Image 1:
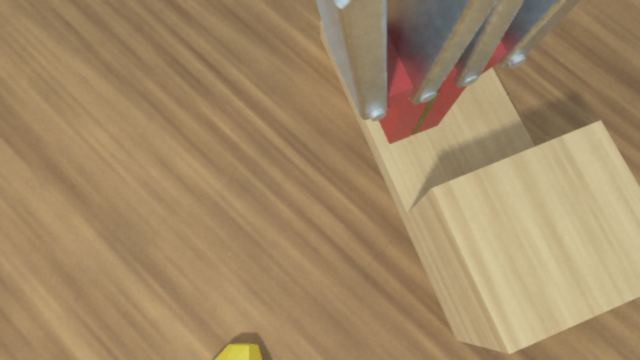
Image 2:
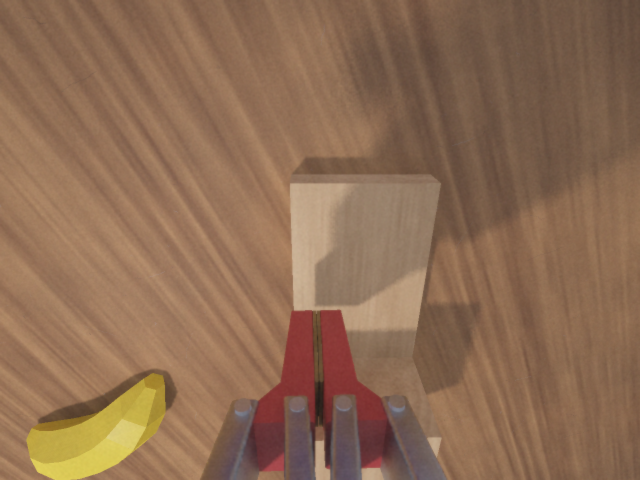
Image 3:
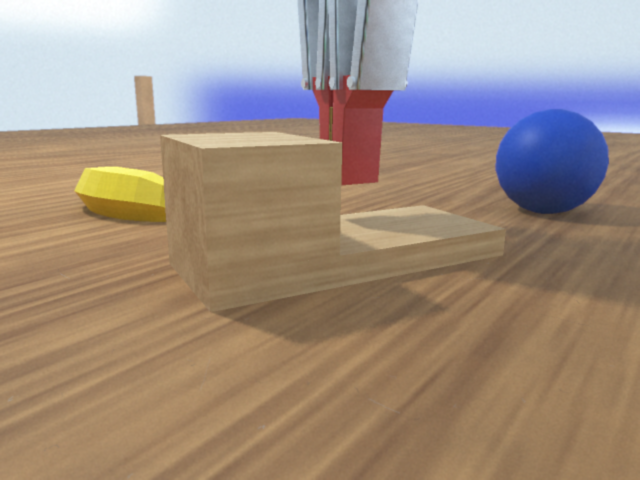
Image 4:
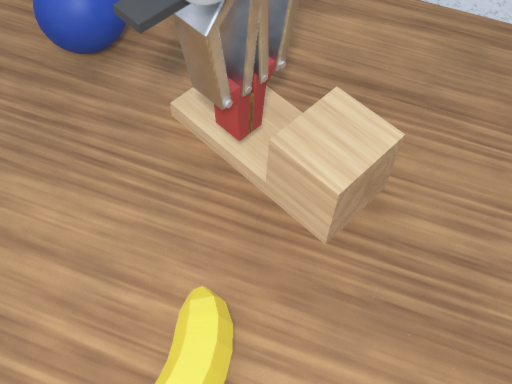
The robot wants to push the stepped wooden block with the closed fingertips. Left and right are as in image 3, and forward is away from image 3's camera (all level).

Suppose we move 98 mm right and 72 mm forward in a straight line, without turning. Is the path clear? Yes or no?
No
